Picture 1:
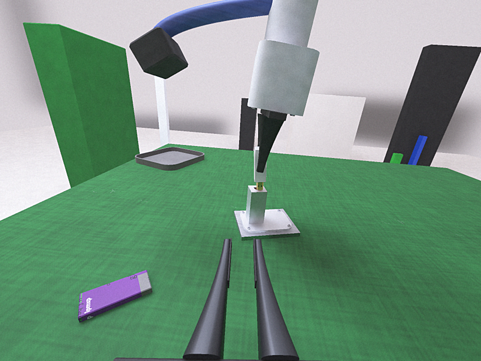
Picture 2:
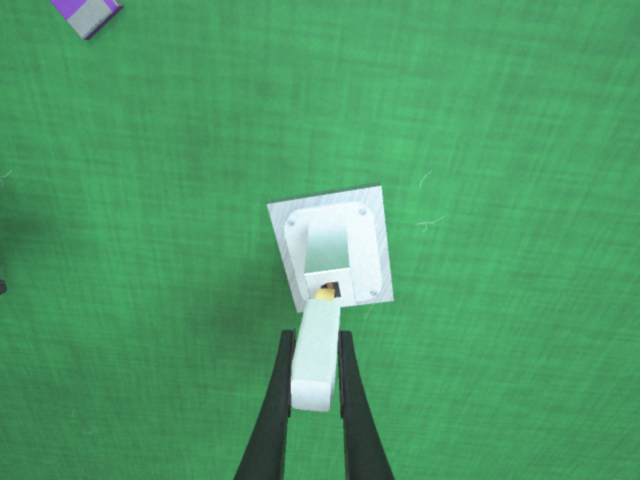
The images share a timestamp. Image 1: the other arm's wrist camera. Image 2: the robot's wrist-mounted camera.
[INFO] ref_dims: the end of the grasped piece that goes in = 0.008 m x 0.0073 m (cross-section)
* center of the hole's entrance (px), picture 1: [257, 188]
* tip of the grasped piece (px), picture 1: [259, 188]
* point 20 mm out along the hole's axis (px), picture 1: [259, 173]
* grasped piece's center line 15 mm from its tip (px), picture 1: [259, 177]
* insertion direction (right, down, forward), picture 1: [-0.07, 0.92, 0.39]
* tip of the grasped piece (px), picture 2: [325, 296]
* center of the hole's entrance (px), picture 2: [330, 290]
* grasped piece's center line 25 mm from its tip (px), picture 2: [319, 335]
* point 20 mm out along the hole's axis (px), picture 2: [330, 324]
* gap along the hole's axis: 0.7 mm
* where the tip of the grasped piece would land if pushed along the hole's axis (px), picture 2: [325, 295]
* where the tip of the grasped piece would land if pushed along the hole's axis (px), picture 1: [259, 189]

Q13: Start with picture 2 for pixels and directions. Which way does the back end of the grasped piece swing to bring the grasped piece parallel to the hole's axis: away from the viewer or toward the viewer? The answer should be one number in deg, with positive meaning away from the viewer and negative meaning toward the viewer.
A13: 5.5

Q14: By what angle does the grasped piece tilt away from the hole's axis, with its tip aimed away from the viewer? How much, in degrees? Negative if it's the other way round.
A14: 5.5

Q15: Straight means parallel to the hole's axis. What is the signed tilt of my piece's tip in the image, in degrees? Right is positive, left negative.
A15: 4.3°

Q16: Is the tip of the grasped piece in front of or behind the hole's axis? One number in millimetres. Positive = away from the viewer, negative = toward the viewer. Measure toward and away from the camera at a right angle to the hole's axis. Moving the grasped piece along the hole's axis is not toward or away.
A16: 2.5

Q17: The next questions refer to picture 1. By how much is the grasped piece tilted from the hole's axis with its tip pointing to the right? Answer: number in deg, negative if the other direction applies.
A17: 4.8

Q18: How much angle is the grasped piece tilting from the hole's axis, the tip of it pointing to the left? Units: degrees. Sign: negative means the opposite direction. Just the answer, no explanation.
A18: -4.8
